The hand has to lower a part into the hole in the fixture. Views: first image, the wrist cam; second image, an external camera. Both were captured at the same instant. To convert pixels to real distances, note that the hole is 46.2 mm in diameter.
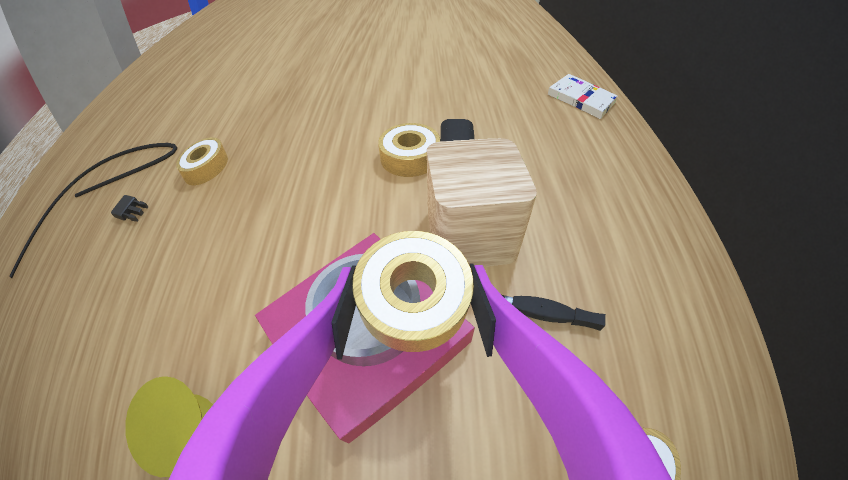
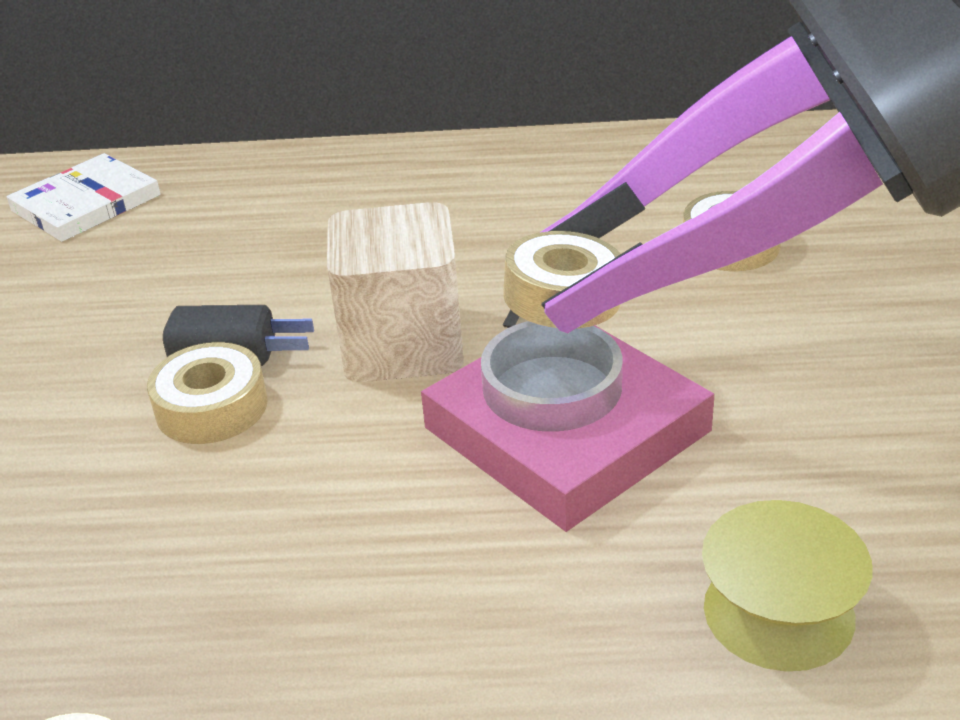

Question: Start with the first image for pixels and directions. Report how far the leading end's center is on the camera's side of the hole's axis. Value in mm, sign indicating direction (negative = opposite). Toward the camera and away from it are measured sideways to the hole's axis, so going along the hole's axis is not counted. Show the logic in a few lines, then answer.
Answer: The first image: leading end at (413, 298), hole at (361, 301)
The second image: leading end at (561, 296), hole at (551, 359)
Let g be the gap along the axis, d the offset away from the first image's camera, and s the offset to the right in the first image
s ≈ 21.9 mm
In the first image it looks -6.0 mm out along the axis: 0.5 g + 0.86 d - 0.12 s = -6.0
In the second image it looks 24.0 mm out along the axis: 0.8 g - 0.16 d + 0.58 s = 24.0
Solving: g = 11.9 mm, d = -10.9 mm
Final answer: 10.9
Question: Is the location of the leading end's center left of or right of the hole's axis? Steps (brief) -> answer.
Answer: Leading end at (413, 298), hole at (361, 301)
Gap along the axis ≈ 11.9 mm
Pushed straight in, it lands at (414, 311)
Its miss has a component of 49.3 px right
Scale that way ≈ 2.25 px/mm
Offset = 49.3 / 2.25 = 21.9 mm
Final answer: right
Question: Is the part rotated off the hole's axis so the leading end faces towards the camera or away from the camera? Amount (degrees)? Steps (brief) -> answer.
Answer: If it were straight, the part would be seen about 29° from end-on
It's seen about 23° from end-on
Its tail end leans 29 - 23 = 6° towards the camera, so its leading end points away from the camera
Final answer: 6° away
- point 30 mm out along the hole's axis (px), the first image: (348, 264)
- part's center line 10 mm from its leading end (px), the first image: (413, 288)
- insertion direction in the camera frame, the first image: [0.02, 0.61, 0.79]
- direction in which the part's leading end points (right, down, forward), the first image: [-0.02, 0.53, 0.85]
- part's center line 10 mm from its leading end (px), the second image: (564, 274)
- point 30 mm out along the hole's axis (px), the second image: (549, 292)
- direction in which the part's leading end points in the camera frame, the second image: [-0.04, 0.82, 0.57]
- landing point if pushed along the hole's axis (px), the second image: (562, 321)
